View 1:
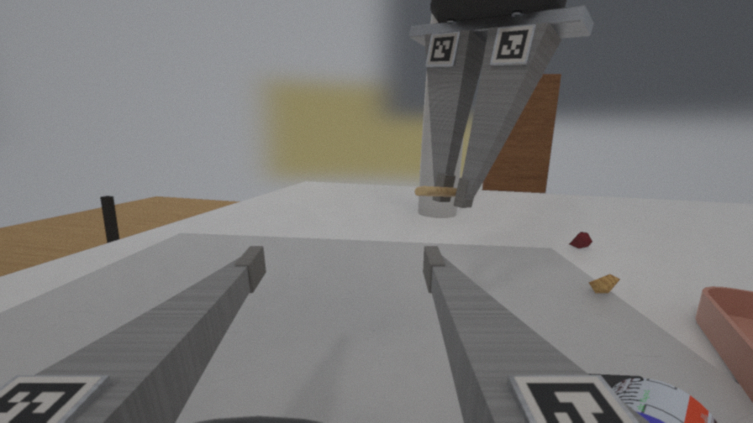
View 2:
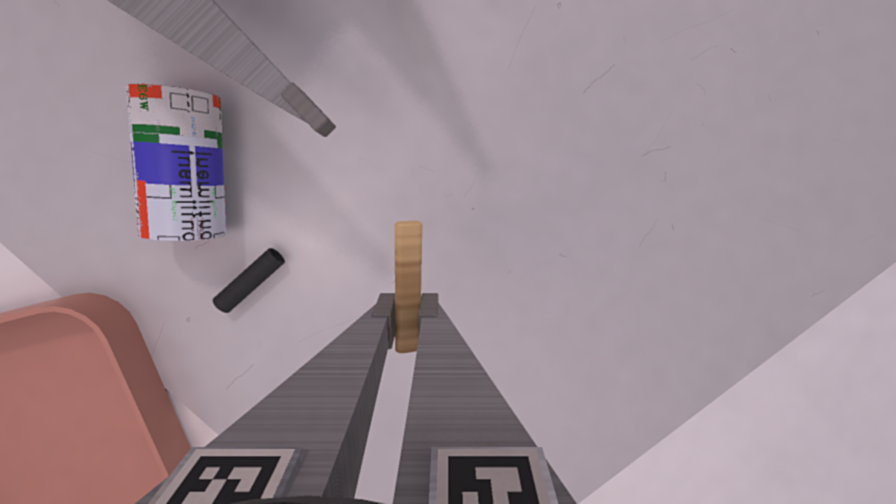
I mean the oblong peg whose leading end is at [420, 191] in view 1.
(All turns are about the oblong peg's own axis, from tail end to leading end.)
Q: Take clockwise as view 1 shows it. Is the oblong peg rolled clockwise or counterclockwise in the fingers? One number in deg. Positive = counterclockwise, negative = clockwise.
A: +19
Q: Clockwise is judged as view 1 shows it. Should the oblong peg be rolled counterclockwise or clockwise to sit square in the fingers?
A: clockwise
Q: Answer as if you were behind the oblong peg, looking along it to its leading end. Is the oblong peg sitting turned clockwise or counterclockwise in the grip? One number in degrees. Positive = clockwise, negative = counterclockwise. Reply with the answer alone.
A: +19
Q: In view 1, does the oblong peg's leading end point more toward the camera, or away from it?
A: toward
